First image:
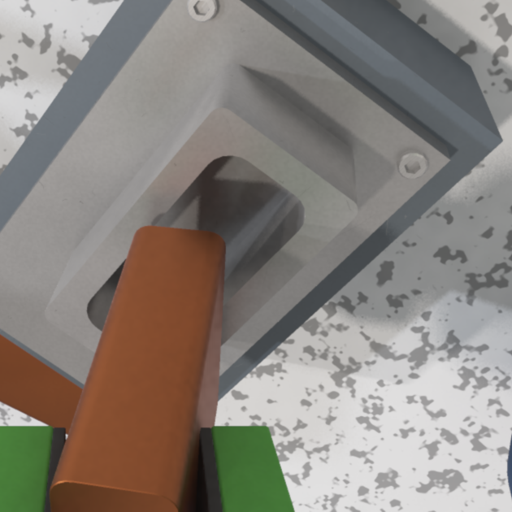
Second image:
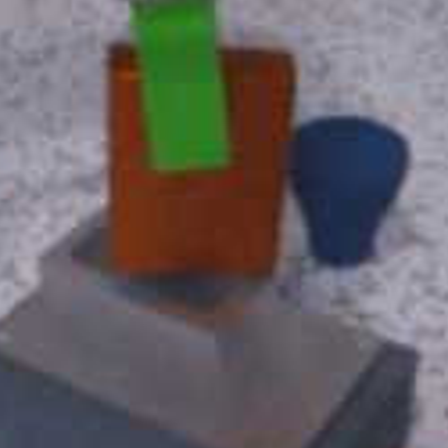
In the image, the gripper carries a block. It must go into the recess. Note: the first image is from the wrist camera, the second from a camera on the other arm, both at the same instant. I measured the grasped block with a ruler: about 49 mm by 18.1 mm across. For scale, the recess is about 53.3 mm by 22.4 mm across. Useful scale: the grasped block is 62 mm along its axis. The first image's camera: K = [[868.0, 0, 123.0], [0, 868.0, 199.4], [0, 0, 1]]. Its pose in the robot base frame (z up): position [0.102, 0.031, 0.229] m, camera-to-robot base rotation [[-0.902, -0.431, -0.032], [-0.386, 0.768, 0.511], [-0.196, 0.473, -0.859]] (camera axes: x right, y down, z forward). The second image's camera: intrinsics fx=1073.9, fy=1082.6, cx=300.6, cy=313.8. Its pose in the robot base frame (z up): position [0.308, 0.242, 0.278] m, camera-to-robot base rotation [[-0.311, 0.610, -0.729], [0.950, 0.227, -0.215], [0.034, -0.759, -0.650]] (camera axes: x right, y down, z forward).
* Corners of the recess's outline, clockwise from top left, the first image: (225, 144), (317, 211), (159, 370), (77, 314)
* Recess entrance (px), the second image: (156, 265)
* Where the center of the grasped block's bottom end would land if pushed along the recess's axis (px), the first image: (181, 310)
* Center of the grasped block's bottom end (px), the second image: (193, 253)
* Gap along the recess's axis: 0.53 cm
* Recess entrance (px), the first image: (189, 266)
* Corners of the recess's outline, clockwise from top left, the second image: (61, 256), (107, 219), (251, 275), (210, 317)
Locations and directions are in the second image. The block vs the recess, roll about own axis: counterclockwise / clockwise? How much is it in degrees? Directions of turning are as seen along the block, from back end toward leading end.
34.8° counterclockwise
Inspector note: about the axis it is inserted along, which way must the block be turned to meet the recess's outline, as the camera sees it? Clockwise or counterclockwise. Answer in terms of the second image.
clockwise
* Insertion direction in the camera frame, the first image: [0.20, -0.47, 0.86]
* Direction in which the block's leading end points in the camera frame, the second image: [-0.10, 0.76, 0.64]
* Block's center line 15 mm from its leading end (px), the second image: (195, 211)
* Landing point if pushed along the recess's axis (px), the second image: (194, 267)
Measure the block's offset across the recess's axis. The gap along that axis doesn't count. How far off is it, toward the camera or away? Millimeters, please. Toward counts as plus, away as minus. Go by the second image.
+1.6 mm
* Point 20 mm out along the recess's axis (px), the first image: (175, 324)
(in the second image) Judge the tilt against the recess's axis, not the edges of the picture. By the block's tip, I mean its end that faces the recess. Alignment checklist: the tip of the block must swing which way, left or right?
right
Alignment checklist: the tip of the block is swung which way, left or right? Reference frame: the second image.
left
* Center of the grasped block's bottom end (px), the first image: (178, 325)
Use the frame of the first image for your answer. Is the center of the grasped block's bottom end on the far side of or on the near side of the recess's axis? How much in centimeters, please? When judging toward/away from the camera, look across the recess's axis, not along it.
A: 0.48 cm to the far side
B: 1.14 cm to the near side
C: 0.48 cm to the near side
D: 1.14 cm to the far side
D
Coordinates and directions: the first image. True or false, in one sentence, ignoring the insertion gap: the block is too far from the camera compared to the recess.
True, it is too far from the camera.
